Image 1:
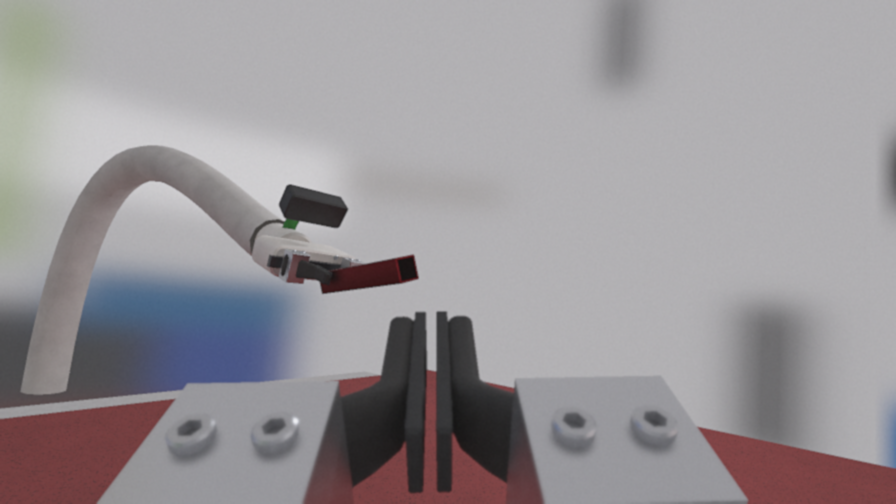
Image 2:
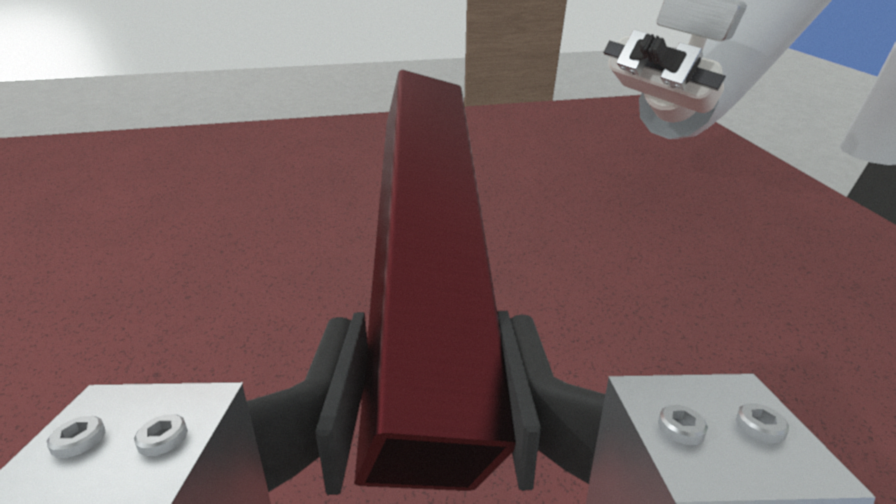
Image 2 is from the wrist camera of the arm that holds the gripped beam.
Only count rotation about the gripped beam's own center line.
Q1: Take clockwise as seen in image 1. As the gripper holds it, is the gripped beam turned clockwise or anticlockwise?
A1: anticlockwise
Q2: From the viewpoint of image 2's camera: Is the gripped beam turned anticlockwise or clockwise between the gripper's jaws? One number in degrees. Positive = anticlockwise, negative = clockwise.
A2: -16
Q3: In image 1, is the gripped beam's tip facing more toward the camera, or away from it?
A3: toward
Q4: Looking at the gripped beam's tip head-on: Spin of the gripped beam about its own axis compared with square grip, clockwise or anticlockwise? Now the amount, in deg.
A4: anticlockwise, 16°
